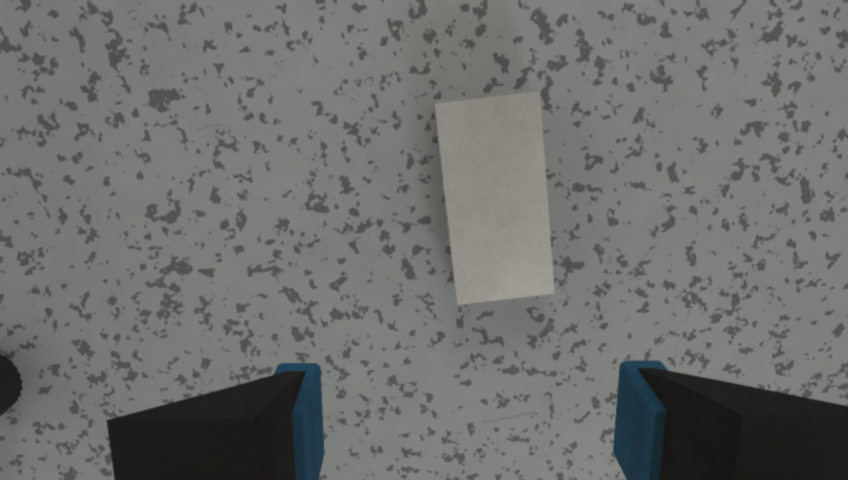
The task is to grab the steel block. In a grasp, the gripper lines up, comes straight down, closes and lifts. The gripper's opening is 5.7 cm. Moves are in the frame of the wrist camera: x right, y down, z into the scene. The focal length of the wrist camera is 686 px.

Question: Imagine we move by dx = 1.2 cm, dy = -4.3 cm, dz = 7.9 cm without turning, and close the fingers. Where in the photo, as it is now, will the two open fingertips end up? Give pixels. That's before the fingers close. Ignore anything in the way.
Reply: [400, 207] and [584, 206]

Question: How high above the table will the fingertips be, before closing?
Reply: 1.3 cm

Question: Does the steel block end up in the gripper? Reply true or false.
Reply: true

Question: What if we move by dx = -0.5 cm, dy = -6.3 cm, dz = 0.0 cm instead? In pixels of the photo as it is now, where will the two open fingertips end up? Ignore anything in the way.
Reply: [296, 88] and [589, 88]

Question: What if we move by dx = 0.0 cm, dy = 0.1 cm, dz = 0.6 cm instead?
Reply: [327, 406] and [606, 404]

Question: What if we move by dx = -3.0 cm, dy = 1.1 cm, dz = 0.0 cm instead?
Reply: [170, 468] and [464, 465]

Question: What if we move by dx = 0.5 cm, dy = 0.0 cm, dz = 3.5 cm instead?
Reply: [362, 375] and [594, 373]
